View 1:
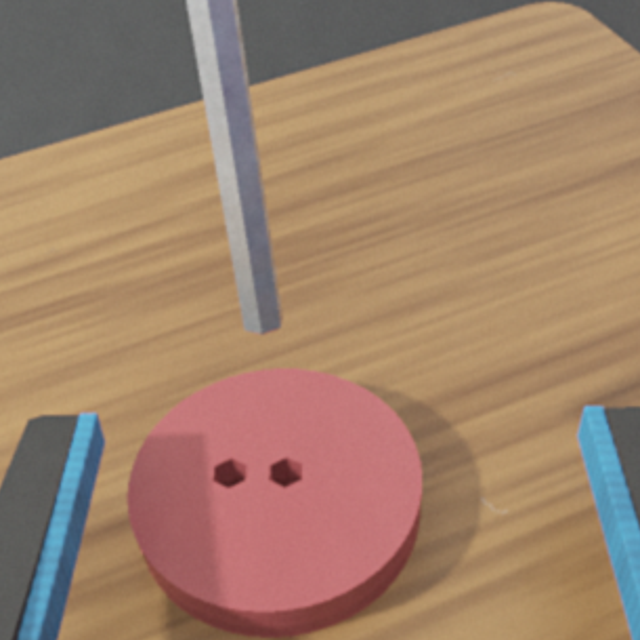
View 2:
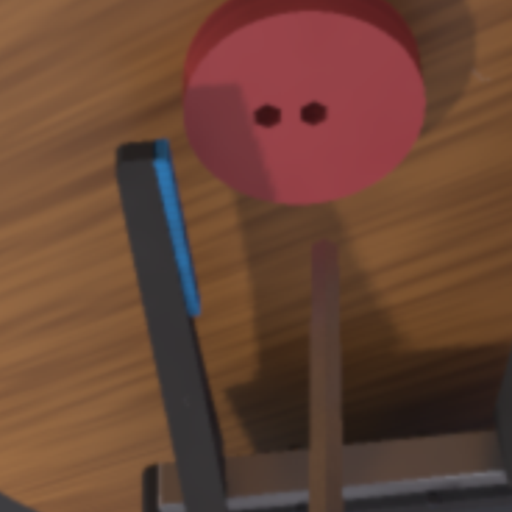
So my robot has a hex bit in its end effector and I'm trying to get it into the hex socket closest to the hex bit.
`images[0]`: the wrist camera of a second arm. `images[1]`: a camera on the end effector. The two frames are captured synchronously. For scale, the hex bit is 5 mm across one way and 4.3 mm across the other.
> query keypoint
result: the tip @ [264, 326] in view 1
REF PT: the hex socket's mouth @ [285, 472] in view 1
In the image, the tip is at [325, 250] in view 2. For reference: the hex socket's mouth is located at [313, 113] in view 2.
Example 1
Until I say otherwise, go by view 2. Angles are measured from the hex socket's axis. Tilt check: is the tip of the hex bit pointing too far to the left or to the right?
right
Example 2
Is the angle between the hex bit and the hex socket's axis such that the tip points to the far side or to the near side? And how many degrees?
Far side, 18°
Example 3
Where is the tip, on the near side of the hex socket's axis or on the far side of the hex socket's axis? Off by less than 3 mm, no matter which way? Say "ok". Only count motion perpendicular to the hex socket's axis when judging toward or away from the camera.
ok
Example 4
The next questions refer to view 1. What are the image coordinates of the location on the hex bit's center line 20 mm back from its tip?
[236, 154]
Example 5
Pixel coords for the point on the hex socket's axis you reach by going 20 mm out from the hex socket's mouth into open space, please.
[271, 378]
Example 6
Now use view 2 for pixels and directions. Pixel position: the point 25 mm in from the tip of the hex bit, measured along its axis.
[325, 349]
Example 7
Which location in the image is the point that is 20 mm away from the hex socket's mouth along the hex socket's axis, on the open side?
[321, 206]
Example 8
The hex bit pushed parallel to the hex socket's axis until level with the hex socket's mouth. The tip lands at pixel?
[314, 113]
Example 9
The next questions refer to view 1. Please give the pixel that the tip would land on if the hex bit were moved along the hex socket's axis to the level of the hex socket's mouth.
[286, 471]
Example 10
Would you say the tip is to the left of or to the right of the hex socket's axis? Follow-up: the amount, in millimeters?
Right, 0.1 mm
